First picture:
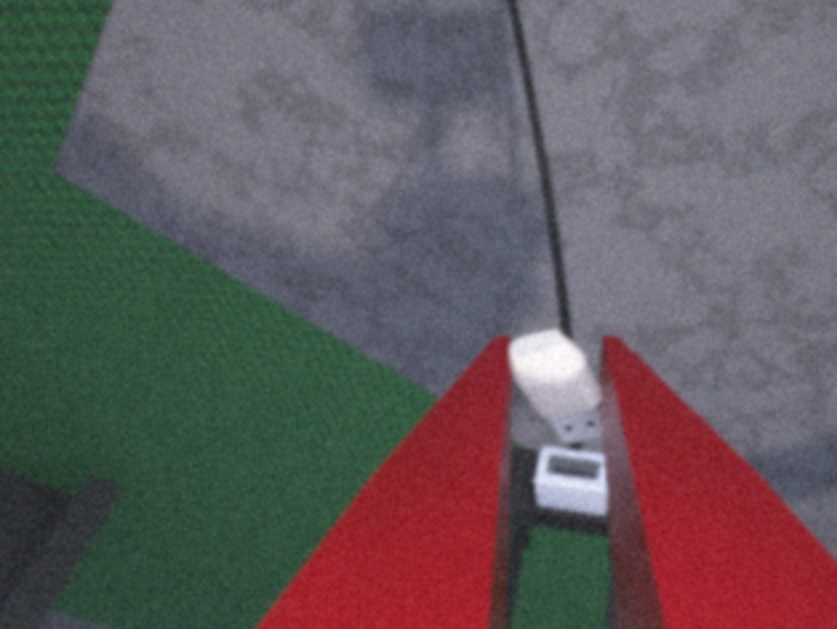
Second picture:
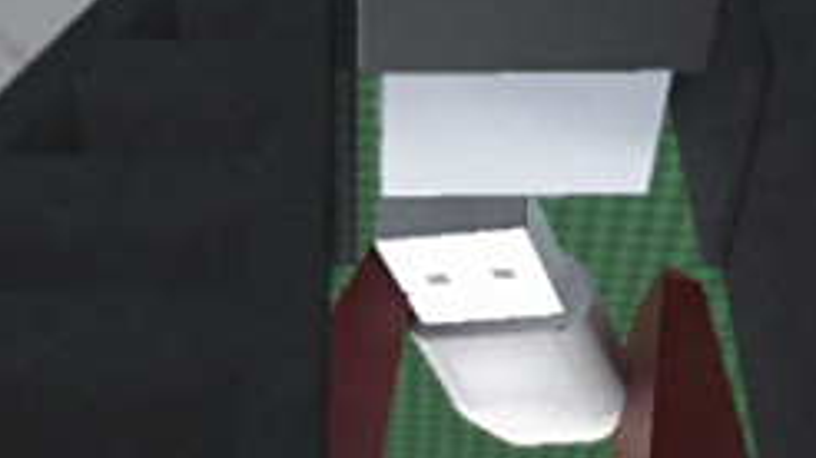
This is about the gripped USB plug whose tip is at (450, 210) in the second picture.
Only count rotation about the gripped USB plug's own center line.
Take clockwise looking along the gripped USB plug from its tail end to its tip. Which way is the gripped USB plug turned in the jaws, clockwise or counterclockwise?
Clockwise

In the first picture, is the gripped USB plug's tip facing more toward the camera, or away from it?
Away
